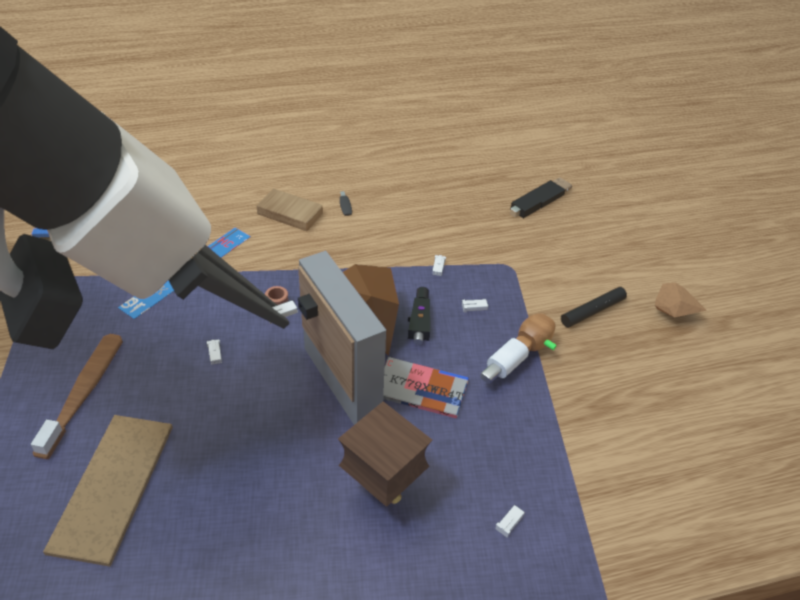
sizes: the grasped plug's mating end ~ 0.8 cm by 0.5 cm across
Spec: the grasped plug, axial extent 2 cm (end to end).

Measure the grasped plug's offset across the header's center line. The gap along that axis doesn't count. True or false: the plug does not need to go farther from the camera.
False
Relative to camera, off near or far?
Near
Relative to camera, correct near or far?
Far
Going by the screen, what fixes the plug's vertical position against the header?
Bring it lower
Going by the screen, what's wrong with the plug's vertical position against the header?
It's high
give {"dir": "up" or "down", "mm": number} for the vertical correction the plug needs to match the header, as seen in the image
{"dir": "down", "mm": 3.1}
